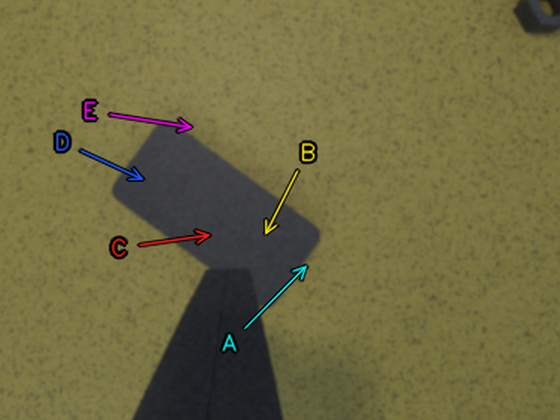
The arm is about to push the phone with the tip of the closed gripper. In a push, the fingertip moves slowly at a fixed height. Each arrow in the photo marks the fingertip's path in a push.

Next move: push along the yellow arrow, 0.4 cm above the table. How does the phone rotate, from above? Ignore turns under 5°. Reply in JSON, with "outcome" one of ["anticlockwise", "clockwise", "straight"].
{"outcome": "clockwise"}
